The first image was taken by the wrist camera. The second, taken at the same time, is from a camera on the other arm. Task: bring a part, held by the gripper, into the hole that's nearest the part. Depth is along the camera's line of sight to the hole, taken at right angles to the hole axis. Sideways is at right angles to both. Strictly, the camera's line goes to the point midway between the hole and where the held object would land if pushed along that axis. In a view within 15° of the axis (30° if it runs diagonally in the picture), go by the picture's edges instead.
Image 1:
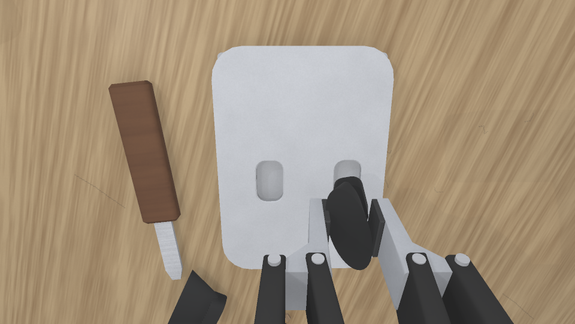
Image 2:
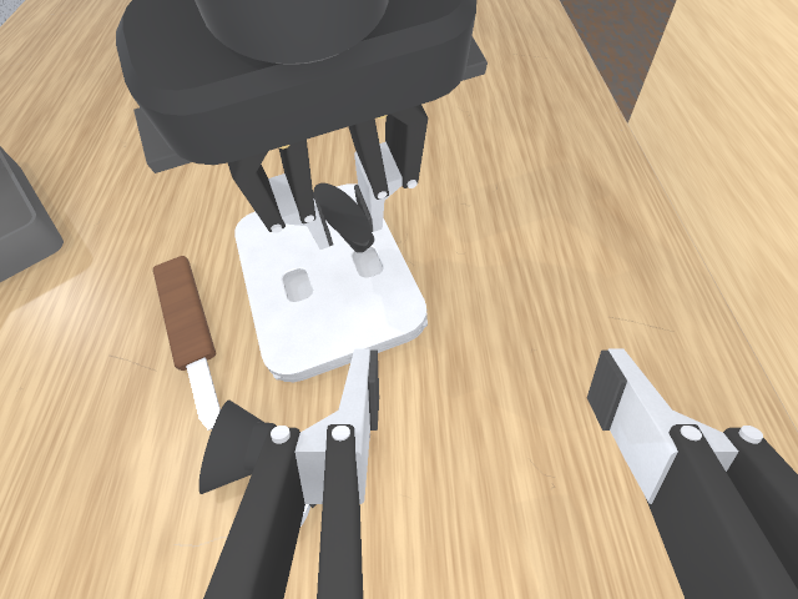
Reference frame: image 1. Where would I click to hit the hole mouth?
(347, 181)

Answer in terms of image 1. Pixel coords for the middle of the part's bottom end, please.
(351, 195)

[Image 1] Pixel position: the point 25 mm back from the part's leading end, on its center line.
(349, 227)

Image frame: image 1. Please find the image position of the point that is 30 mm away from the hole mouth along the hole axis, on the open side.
(359, 201)

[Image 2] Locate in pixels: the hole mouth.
(367, 260)

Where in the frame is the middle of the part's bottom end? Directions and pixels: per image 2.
(356, 235)

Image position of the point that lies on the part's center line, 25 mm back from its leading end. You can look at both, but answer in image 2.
(343, 215)

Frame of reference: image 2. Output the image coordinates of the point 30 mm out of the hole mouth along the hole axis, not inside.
(360, 226)

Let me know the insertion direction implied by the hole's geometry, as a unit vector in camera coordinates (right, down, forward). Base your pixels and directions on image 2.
[0.07, 0.55, 0.83]

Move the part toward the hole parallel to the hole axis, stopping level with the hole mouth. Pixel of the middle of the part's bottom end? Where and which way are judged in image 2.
(362, 261)

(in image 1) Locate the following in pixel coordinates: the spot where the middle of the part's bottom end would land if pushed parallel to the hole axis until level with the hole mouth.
(342, 180)

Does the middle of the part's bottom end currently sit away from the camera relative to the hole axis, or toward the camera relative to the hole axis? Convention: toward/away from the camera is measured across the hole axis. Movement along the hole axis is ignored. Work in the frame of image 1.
toward

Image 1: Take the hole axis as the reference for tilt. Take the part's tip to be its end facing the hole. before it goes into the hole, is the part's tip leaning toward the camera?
yes

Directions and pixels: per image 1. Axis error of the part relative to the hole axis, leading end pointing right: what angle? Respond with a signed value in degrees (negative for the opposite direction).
18

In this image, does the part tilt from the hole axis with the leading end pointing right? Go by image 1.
yes

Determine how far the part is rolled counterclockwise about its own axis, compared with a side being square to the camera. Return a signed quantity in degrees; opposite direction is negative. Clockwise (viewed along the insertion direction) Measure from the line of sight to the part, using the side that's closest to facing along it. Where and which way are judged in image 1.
15

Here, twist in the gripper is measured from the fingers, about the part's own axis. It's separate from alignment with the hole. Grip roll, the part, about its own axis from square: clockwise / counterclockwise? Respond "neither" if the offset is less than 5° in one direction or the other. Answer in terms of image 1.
counterclockwise

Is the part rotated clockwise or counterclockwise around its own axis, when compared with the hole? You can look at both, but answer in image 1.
counterclockwise

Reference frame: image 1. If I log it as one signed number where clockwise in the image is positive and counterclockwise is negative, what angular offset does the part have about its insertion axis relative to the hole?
-17°

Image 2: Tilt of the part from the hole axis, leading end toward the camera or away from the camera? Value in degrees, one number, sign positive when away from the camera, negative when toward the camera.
15
